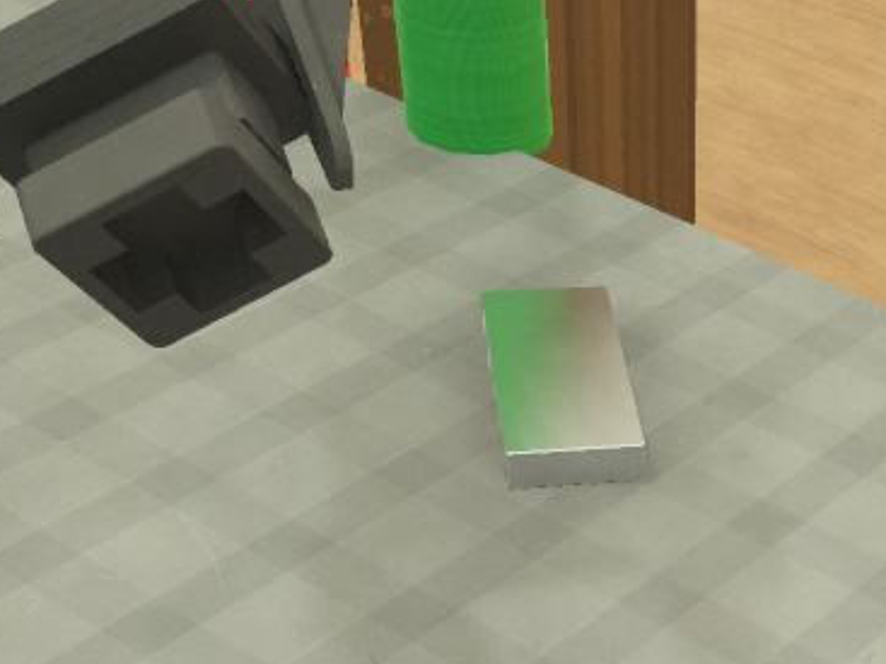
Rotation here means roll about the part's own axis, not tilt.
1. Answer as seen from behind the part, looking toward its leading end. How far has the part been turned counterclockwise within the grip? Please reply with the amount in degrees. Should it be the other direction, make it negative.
-28.4
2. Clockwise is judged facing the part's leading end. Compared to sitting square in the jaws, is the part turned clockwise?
No
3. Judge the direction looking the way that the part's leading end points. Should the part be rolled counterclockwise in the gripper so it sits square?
Yes
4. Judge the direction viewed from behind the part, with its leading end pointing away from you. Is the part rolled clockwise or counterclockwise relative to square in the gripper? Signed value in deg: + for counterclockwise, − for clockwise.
-28.4
